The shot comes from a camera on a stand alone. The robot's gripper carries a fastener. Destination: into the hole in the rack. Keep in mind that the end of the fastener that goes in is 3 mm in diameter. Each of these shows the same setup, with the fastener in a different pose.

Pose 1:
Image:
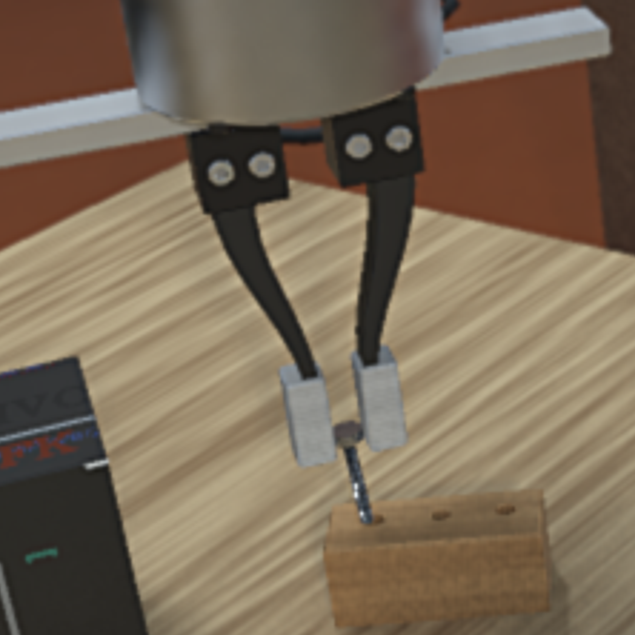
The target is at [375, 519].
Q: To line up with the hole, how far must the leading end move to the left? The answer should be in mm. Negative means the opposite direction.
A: -2
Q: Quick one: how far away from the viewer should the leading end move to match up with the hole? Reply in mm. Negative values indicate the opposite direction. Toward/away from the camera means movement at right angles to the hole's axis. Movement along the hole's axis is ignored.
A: 0
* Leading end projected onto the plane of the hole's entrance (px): [367, 521]

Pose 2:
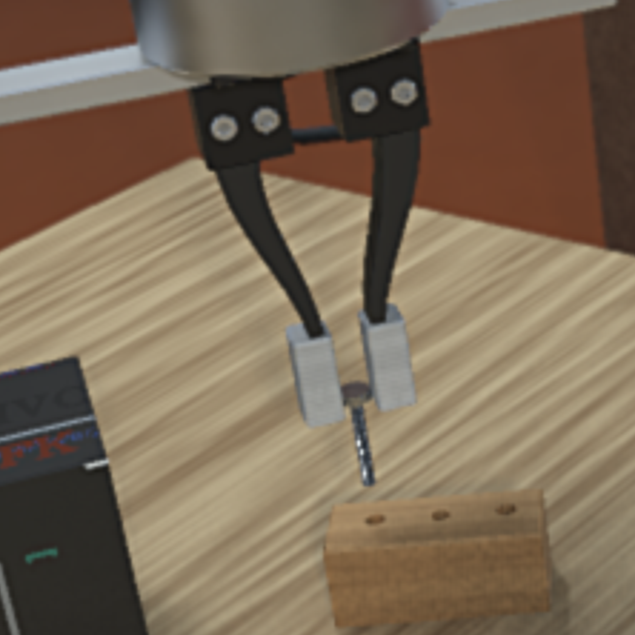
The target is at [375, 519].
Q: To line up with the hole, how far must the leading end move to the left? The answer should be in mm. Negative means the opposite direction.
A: 0
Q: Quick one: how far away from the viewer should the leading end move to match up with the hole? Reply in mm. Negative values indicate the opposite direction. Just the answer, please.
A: 0
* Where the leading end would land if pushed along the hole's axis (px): [375, 519]

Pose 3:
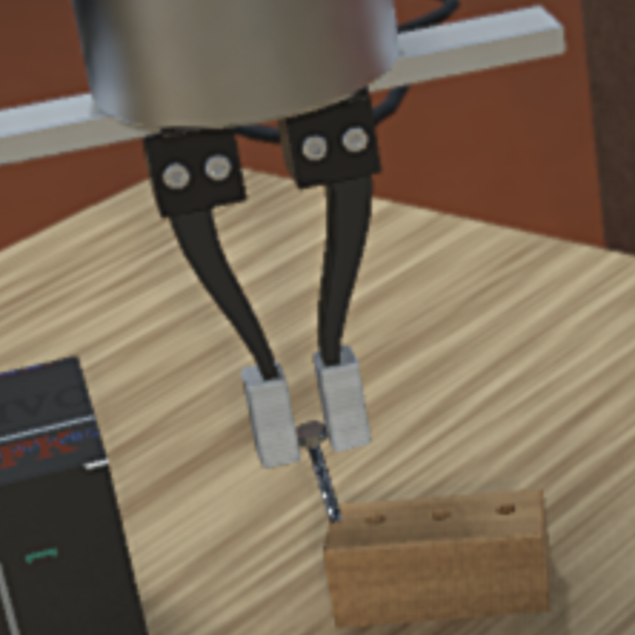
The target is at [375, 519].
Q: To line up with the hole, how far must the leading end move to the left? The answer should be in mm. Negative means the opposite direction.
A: -8
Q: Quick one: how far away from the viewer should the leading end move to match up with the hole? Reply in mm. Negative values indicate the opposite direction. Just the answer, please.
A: -3
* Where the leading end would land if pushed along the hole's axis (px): [336, 520]

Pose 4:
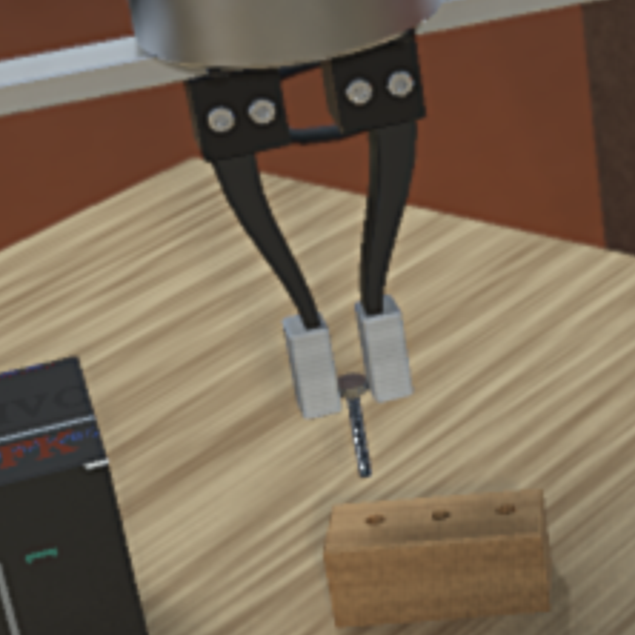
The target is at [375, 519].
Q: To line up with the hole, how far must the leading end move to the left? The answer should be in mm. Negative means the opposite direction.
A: 0
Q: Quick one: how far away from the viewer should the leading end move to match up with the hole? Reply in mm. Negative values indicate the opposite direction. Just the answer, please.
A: -2
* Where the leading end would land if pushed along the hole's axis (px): [372, 515]
